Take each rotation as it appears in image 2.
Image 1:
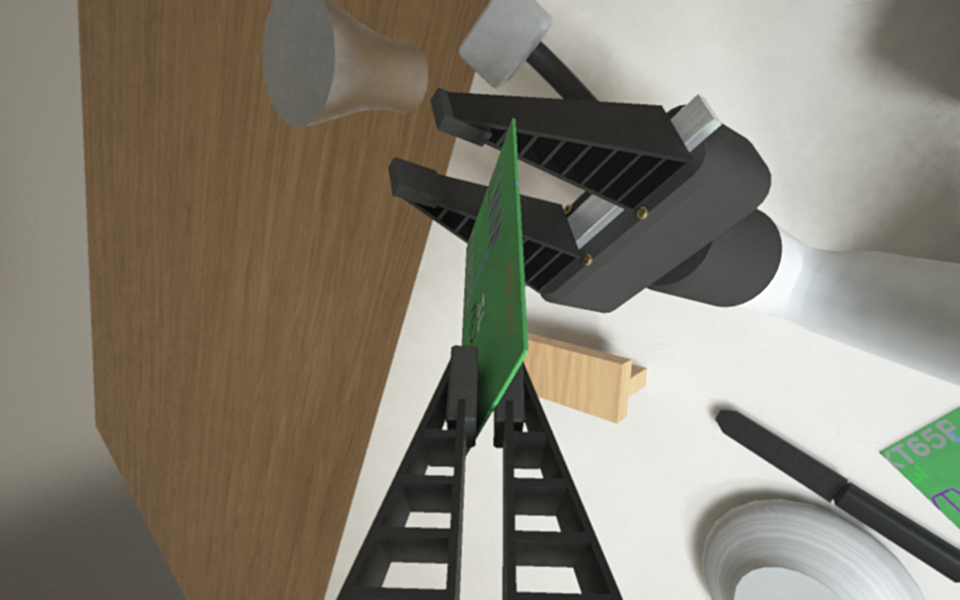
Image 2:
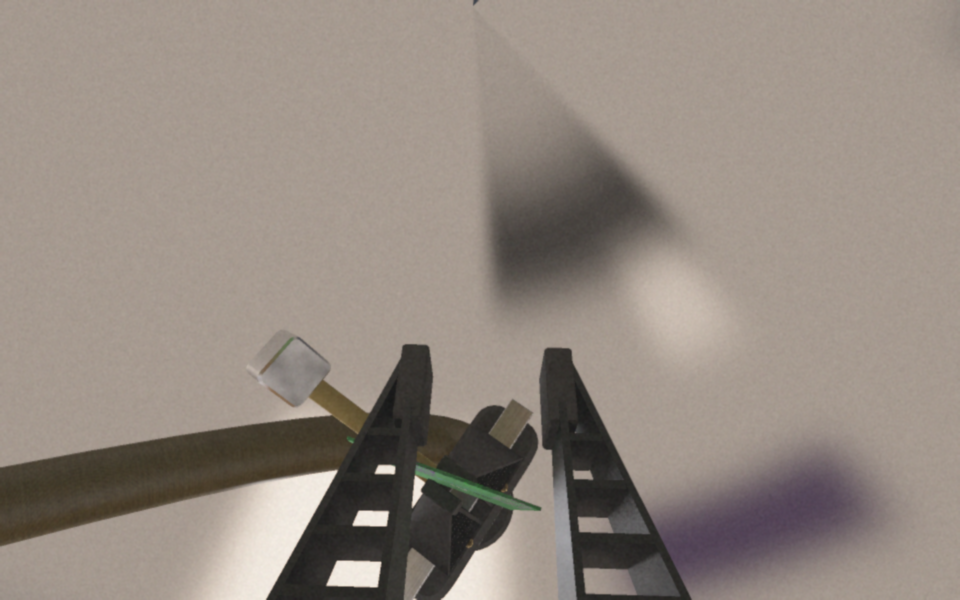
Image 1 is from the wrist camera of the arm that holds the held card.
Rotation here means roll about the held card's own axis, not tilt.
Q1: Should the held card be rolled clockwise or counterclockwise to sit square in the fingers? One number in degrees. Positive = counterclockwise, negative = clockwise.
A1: -16
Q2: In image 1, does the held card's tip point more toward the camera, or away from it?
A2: Away
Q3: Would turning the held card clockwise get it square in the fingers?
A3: Yes
